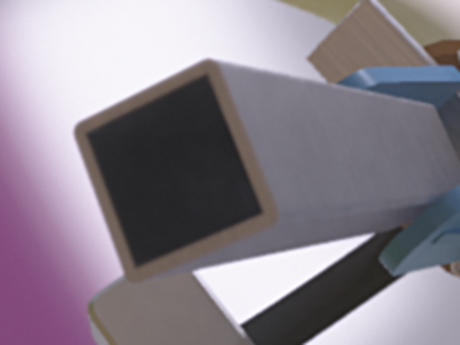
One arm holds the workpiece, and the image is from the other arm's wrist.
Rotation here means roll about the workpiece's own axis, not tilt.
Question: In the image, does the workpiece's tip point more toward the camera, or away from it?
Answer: toward
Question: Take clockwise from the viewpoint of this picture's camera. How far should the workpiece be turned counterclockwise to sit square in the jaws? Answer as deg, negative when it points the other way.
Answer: 19
